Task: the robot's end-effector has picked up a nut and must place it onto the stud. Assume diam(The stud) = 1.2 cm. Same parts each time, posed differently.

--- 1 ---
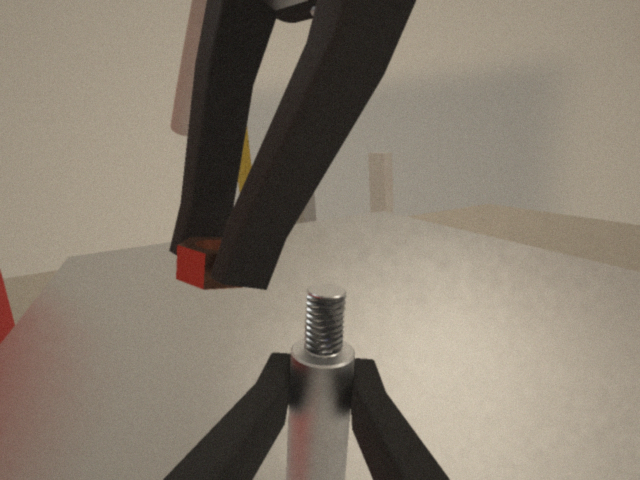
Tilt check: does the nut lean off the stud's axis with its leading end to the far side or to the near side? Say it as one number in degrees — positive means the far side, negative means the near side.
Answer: -1

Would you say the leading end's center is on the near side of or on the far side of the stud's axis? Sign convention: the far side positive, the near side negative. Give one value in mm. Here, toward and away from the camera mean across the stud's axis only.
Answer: +6.2

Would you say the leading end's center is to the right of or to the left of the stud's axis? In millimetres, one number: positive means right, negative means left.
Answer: -32.4

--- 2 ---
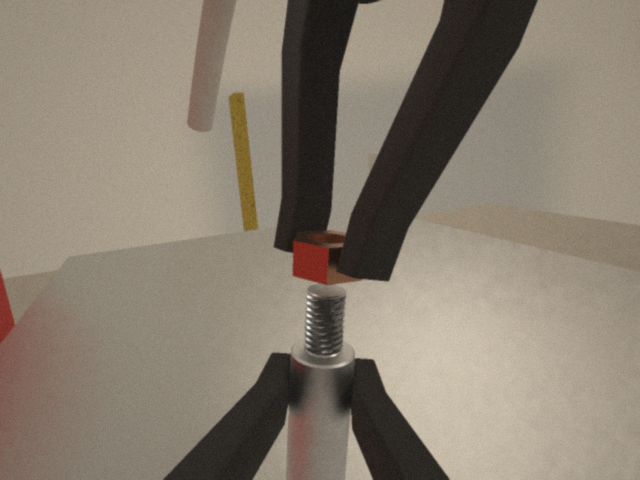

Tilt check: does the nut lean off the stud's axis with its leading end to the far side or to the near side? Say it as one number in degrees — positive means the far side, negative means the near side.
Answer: 0

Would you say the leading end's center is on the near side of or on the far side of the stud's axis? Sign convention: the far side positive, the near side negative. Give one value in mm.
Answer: 0.0

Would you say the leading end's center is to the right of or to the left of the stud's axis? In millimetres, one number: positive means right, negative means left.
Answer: 0.0

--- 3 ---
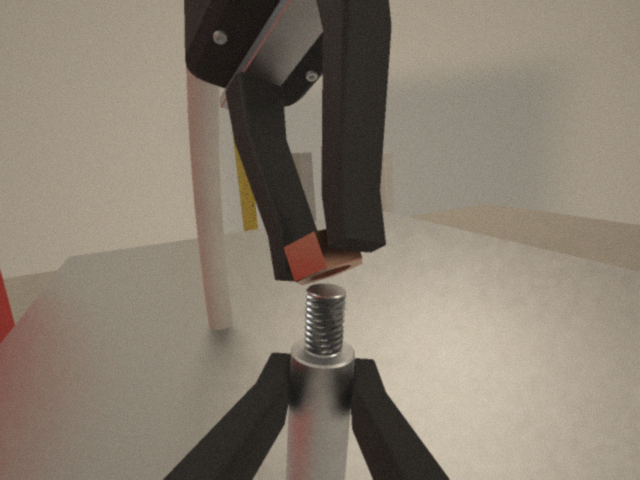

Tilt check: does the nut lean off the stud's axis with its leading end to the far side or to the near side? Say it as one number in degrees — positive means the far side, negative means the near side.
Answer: -26

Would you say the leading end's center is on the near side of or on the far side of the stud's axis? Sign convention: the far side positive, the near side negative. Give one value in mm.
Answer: -2.4

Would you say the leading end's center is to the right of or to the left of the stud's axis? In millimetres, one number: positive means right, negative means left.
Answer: +0.8

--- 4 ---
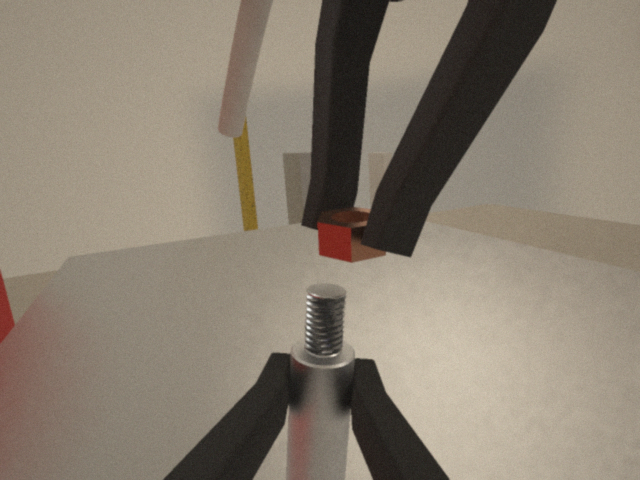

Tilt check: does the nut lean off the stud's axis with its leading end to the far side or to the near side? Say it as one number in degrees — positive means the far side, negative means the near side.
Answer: +6

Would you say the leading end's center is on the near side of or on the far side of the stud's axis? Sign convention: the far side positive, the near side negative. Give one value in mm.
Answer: +7.3

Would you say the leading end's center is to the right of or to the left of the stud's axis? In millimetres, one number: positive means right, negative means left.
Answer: +6.9

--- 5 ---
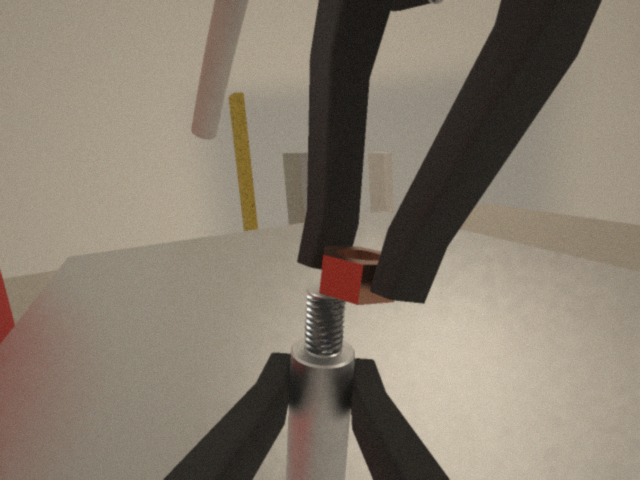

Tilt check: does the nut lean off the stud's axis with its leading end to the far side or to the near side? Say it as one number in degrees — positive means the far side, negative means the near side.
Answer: -3

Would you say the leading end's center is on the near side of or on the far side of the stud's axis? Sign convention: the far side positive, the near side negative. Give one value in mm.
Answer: -8.6

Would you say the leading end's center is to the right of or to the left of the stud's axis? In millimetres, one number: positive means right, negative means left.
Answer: +8.0

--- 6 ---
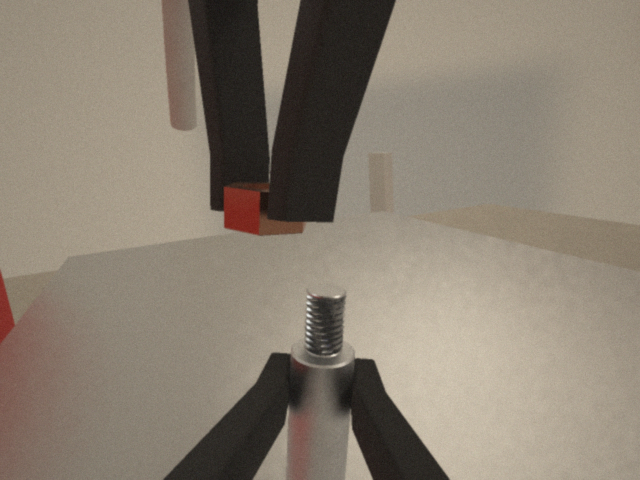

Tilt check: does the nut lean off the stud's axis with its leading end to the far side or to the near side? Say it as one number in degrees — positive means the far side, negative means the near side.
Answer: 0

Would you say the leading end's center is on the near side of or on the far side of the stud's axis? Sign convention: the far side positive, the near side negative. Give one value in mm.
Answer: -8.9

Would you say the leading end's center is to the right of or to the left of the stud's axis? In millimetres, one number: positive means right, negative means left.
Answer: -16.8

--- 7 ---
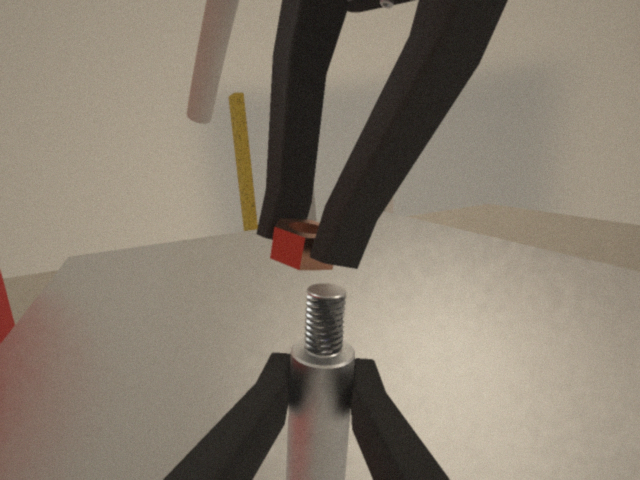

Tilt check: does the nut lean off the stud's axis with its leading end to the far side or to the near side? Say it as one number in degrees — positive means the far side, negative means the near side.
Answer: +3

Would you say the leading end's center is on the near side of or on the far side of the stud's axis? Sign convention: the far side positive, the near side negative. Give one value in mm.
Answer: +11.8

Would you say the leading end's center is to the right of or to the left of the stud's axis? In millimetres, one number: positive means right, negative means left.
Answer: -7.7

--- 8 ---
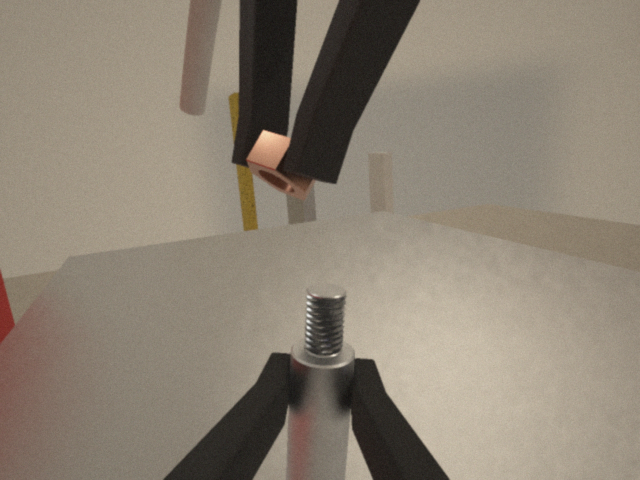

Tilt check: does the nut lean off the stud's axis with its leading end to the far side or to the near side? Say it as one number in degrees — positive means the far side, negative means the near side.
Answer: -22

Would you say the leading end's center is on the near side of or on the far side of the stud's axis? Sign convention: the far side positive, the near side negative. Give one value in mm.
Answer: +10.5

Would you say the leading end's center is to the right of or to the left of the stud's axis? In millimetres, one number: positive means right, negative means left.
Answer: -16.0
